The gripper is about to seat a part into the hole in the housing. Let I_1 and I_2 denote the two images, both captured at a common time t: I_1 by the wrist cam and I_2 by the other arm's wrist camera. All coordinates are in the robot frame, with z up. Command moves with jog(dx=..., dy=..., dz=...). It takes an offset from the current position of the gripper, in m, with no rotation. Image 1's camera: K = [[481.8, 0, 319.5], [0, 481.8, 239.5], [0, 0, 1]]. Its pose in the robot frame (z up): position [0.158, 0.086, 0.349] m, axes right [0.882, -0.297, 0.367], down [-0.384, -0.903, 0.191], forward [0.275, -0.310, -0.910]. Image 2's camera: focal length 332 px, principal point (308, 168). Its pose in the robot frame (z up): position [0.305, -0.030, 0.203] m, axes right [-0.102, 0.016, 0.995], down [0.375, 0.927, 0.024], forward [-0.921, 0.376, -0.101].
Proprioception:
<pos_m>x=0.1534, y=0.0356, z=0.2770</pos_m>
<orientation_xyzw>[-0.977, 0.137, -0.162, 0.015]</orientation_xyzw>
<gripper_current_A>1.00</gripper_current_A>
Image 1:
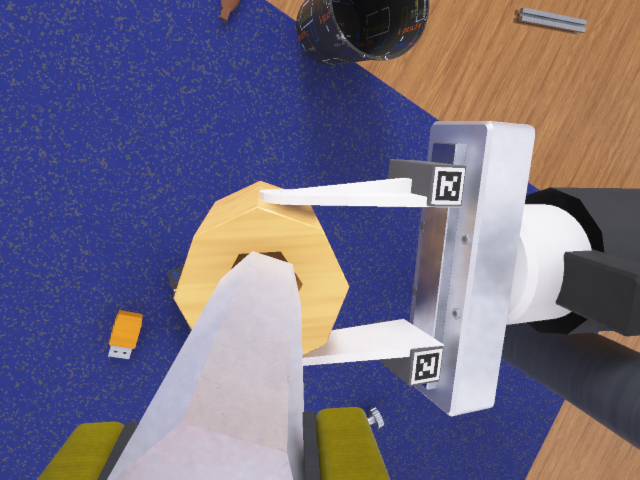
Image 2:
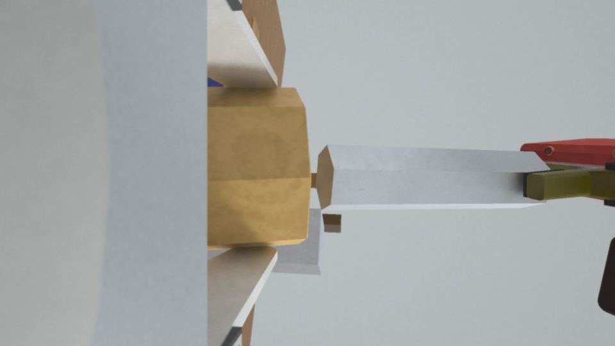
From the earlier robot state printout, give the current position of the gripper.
x=0.1534, y=0.0356, z=0.2770
